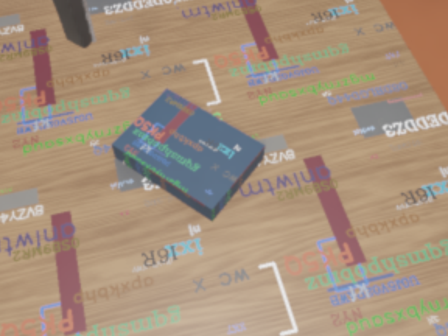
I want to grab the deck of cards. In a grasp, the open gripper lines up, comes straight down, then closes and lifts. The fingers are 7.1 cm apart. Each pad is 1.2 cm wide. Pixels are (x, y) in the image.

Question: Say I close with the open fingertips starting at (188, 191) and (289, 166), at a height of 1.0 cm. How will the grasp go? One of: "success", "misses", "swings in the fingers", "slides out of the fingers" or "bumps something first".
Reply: bumps something first
